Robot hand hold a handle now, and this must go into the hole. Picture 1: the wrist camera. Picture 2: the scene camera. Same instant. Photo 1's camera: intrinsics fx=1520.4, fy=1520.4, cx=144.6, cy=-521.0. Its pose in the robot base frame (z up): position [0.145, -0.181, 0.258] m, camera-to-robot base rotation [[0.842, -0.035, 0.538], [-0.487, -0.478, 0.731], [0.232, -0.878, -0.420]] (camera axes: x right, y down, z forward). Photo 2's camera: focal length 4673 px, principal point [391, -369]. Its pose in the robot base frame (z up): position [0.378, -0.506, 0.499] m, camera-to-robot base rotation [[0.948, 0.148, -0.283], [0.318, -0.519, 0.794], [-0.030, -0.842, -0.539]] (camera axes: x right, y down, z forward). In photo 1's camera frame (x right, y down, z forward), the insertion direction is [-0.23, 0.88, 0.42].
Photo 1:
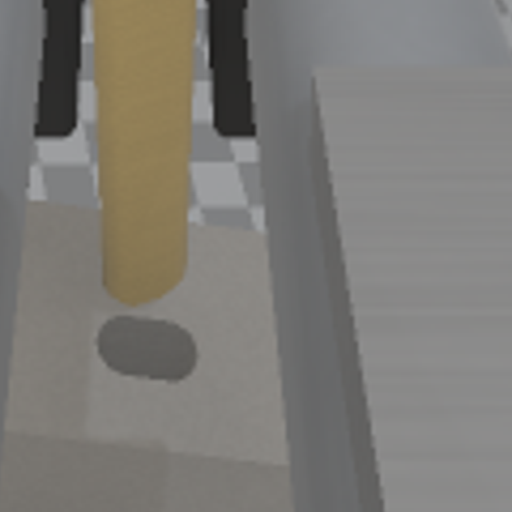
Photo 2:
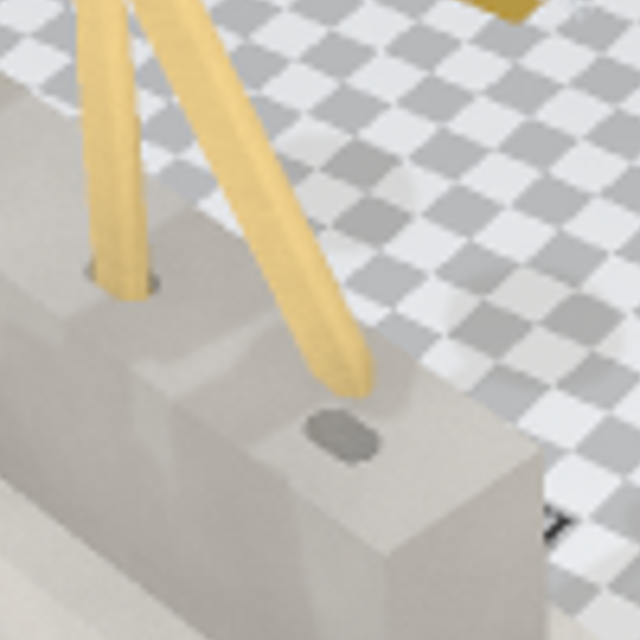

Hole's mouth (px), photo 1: [147, 347]
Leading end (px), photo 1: [144, 288]
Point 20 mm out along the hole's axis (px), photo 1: [194, 218]
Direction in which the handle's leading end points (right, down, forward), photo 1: [0.00, 0.78, 0.62]
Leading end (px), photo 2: [354, 389]
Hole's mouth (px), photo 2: [342, 435]
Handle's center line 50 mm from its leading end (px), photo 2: [203, 78]
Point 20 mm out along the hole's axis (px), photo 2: [336, 309]
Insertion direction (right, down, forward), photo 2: [0.03, 0.84, 0.54]
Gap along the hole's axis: 5 mm
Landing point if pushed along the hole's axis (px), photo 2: [355, 417]
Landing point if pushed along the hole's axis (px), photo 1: [134, 316]

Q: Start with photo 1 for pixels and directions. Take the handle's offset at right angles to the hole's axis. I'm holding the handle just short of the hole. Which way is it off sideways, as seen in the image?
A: Left.

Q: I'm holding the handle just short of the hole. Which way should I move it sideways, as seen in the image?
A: Right.

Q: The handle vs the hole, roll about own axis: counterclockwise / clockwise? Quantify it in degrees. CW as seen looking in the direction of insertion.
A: Counterclockwise, 18 degrees

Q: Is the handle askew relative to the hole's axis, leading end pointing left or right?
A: Right

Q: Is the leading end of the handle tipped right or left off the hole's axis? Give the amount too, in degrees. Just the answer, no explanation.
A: Right, 8 degrees

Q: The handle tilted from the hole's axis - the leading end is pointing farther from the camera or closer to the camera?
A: Farther

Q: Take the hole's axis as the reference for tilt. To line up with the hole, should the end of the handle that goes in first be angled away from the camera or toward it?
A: toward

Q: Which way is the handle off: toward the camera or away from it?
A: Away from the camera, 3 mm.

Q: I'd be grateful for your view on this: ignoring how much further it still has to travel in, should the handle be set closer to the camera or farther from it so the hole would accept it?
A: closer

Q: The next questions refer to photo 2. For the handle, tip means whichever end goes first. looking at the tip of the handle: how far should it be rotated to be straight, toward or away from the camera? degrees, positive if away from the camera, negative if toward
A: +2°

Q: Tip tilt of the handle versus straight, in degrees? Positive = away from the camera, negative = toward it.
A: -2°
